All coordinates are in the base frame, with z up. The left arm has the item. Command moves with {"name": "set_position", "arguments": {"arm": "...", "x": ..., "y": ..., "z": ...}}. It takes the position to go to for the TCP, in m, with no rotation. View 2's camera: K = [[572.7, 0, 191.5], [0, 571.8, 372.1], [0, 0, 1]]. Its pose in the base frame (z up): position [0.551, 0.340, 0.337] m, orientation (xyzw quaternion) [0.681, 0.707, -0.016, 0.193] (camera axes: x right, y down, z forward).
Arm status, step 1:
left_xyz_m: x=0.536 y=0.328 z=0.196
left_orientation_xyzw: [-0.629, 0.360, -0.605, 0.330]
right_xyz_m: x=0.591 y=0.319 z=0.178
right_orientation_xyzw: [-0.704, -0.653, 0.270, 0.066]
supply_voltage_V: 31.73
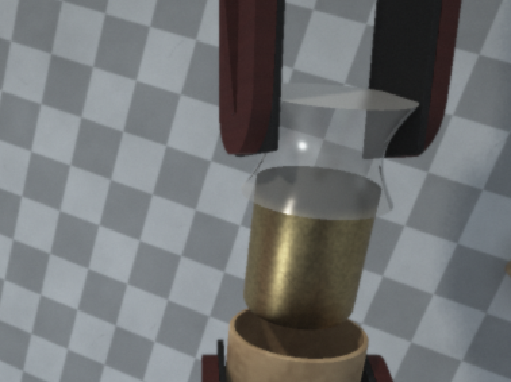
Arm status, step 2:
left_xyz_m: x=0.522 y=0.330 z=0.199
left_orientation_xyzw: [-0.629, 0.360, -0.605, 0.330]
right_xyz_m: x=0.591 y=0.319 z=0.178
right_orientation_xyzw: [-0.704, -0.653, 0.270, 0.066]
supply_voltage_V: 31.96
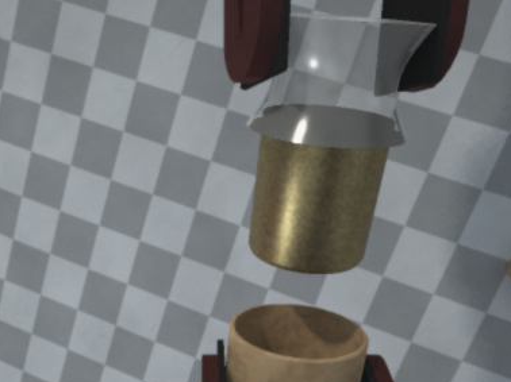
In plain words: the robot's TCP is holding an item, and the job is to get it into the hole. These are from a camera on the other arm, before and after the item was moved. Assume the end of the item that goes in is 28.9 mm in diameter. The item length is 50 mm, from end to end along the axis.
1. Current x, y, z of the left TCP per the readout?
x=0.522 y=0.330 z=0.199
